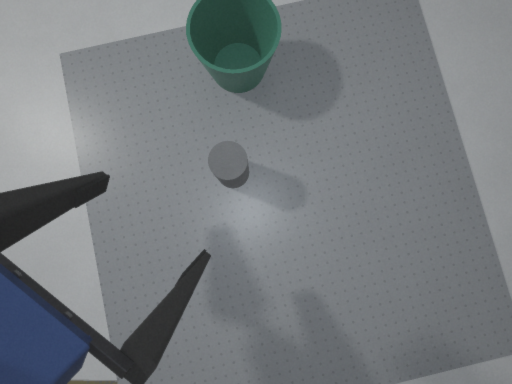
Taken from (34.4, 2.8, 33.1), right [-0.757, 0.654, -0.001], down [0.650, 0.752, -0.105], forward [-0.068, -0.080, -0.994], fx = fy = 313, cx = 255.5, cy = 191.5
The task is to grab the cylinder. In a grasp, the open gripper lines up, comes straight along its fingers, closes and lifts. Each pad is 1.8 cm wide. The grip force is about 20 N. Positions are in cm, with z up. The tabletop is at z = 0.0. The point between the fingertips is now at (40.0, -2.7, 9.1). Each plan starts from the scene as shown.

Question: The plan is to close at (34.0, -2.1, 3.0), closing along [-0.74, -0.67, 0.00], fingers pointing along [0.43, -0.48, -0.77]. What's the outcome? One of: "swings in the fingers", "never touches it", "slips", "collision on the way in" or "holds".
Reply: holds

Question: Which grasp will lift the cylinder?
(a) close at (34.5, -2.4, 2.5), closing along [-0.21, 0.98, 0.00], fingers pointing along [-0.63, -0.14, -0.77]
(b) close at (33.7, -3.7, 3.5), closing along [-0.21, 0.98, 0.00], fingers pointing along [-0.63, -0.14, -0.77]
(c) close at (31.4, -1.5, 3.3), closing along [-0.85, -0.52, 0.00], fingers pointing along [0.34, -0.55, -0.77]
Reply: (b)

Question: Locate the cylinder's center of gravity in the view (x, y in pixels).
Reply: (230, 166)

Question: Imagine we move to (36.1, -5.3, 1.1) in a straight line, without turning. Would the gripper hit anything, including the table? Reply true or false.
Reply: false

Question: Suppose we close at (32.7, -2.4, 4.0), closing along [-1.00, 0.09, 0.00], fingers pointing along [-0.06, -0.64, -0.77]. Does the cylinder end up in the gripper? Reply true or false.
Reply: true

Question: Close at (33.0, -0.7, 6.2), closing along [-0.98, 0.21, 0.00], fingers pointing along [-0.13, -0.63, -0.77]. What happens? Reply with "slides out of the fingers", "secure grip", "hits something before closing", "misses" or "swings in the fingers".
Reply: misses

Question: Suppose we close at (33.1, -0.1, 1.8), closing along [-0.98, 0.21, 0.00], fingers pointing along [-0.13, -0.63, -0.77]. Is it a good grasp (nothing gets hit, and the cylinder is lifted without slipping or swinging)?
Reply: No

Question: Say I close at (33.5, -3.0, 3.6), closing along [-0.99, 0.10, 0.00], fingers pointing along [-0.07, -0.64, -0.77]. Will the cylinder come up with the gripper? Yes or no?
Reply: Yes
